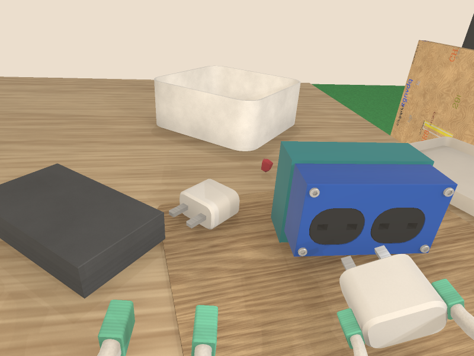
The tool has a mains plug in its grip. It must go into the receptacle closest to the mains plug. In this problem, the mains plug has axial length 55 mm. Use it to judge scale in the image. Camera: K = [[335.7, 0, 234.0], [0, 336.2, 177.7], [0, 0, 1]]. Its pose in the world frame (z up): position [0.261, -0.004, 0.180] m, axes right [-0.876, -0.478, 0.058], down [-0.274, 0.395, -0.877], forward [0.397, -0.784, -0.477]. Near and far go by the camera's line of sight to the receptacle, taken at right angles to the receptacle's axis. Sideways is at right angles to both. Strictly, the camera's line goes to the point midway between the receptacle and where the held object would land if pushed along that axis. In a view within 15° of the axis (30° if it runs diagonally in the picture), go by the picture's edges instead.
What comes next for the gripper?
Turn the mains plug 22 degrees clockwise, as seen from its back end. Move the mains plug 5.1 mm to the left and 3.9 mm toward the viewer. Then slide it straight in.
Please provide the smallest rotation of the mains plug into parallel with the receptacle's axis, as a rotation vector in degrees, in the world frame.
[1, 1, 1]
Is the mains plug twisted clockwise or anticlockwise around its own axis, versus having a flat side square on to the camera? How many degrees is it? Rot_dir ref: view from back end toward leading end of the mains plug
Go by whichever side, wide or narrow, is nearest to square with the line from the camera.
Clockwise, 14 degrees
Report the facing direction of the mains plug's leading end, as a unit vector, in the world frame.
[0.55, -0.83, 0.02]
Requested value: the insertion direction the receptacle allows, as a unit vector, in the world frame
[0.57, -0.82, 0.00]
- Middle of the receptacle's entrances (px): (337, 227)
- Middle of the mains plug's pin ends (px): (362, 253)
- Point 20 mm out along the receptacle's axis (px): (348, 245)
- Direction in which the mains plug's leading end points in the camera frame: [-0.08, -0.50, 0.86]
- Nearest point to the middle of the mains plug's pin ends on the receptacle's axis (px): (353, 253)
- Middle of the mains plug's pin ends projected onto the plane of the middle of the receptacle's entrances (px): (345, 227)
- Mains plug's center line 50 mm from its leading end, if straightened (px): (404, 319)
